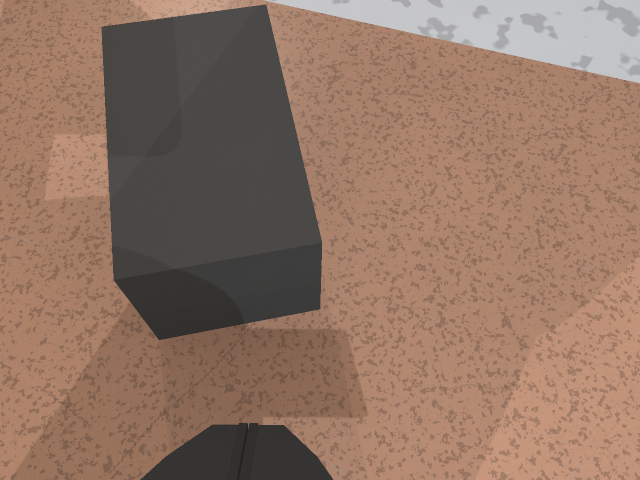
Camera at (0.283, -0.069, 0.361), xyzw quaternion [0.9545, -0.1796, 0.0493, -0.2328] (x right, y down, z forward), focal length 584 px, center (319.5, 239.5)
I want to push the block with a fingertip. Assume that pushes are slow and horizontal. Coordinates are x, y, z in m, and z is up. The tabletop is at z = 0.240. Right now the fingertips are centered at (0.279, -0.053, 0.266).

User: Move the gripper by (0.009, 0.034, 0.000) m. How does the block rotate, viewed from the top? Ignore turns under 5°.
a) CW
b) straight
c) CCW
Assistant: b

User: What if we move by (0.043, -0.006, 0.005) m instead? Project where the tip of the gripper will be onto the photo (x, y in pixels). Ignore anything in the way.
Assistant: (520, 373)
